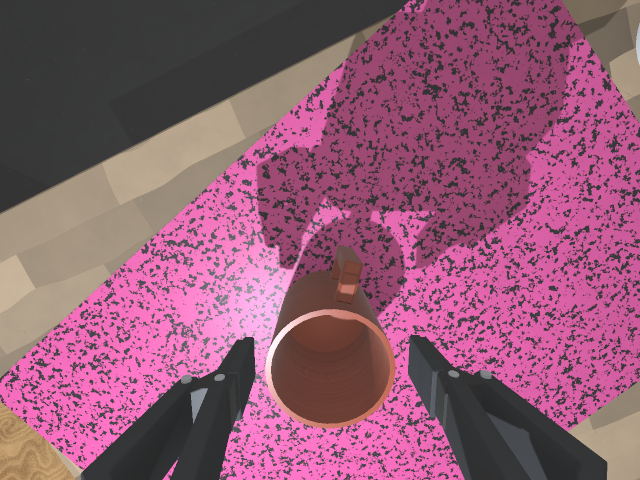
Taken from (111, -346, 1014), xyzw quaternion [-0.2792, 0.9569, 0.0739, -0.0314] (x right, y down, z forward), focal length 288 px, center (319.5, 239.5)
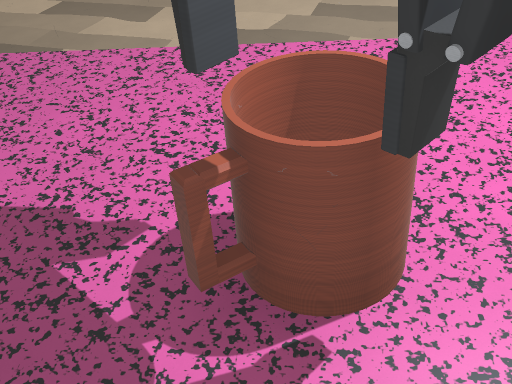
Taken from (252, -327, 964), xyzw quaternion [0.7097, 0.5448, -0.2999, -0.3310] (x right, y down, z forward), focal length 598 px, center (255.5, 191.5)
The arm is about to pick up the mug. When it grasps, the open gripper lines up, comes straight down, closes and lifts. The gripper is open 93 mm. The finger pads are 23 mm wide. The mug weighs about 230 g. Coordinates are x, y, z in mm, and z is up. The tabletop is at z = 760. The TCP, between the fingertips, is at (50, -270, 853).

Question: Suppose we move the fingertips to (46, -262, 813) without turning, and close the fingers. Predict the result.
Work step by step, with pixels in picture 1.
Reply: Open fingertips: (264, 337) and (389, 336)
Their height above the table: 53 mm
Way in: clear.
The fingers overlap it by 36 mm from their tips.
Width at the pads: 80 mm
Once gripped, the pads press on it head-on.
Weight: about 230 g
Center of mass: (328, 325), 2 mm horizontally from the middle of where it's gripped
The pads can hold that.
Answer: It's held firmly, and lifts cleanly.

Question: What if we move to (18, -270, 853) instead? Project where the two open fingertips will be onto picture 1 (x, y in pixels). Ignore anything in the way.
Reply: (300, 382) and (450, 380)

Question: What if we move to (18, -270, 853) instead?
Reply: (299, 382) and (449, 379)
